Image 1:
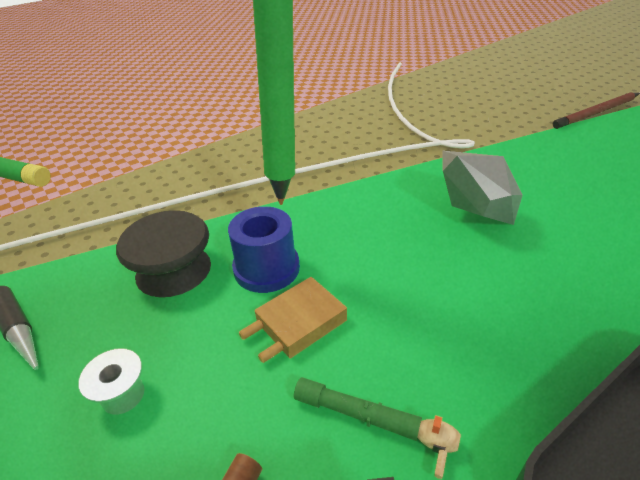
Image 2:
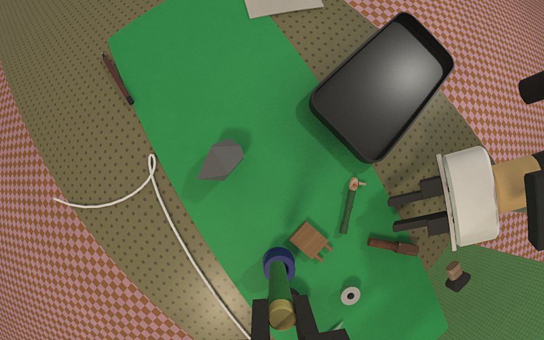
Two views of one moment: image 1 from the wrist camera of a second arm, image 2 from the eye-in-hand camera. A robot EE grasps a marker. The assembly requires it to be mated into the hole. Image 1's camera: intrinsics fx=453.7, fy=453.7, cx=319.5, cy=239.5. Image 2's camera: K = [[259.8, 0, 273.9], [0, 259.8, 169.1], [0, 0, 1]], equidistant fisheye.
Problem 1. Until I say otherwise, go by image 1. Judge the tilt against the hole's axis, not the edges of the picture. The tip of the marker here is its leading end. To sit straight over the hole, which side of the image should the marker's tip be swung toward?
Right

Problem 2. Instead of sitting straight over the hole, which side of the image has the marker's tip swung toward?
Left

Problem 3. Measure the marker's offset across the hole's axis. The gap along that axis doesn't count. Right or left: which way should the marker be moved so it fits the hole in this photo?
left

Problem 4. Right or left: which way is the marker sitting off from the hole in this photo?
right
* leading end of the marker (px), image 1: (281, 204)
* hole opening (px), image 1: (259, 224)
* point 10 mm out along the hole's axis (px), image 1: (257, 209)
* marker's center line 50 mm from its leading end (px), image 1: (277, 113)
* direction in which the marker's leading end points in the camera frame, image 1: [-0.02, 0.77, 0.64]
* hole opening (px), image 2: (279, 270)
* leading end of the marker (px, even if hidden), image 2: (276, 263)
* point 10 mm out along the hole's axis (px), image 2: (280, 273)
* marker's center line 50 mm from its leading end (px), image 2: (278, 277)
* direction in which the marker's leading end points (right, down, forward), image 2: [-0.01, 0.12, 0.99]
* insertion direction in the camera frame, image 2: [-0.03, 0.06, 1.00]
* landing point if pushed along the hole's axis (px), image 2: (276, 260)
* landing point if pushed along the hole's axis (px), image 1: (283, 222)

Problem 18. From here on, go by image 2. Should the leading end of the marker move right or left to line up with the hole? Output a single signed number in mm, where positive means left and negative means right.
-2

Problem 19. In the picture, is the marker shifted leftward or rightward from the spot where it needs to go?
It's shifted leftward.
